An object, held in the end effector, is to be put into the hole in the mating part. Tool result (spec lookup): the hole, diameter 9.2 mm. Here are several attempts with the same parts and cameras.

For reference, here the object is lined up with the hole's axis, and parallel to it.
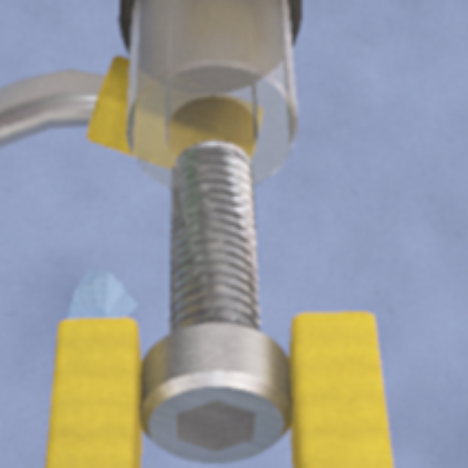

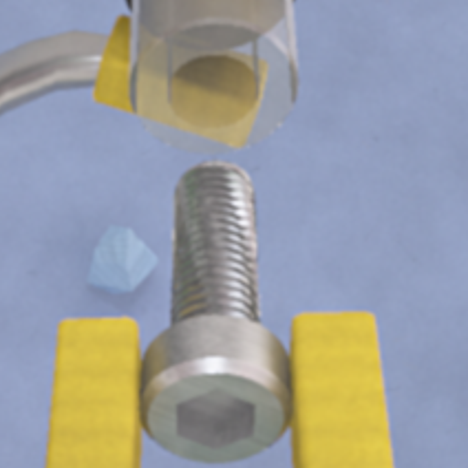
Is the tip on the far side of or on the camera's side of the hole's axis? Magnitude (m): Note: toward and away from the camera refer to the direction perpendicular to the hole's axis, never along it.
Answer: far side, 0.0038 m
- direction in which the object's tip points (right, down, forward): [0.06, -0.75, 0.65]
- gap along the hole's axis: 0.0099 m

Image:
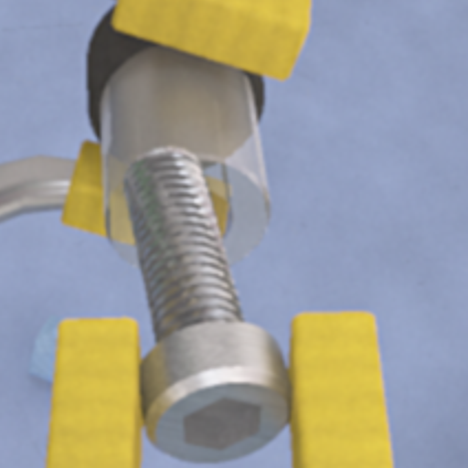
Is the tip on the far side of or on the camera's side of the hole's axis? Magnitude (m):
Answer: camera's side, 0.0066 m
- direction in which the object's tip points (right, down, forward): [-0.13, -0.80, 0.58]
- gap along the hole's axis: 0.0005 m

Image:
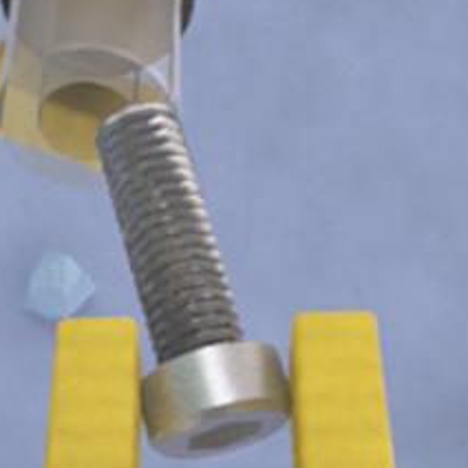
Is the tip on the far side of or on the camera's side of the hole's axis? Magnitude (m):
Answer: camera's side, 0.0011 m
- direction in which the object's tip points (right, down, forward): [-0.24, -0.93, 0.29]
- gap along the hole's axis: 0.0015 m

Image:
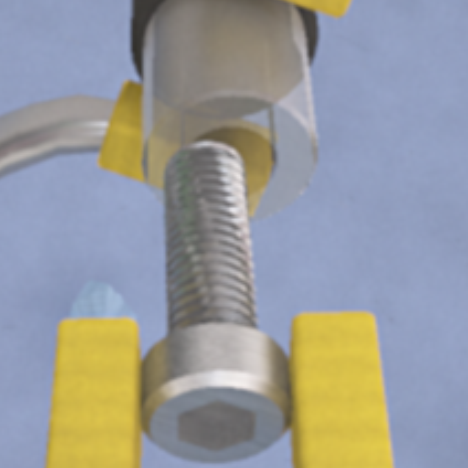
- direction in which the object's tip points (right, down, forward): [0.01, -0.82, 0.57]
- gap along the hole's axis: 0.0007 m
